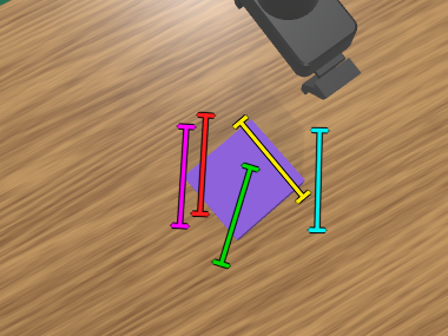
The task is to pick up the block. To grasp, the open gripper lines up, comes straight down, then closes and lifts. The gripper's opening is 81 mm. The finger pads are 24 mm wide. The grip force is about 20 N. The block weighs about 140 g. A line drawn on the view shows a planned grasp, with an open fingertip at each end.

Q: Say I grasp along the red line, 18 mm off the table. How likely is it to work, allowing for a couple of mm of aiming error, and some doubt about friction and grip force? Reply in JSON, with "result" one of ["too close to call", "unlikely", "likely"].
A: {"result": "unlikely"}
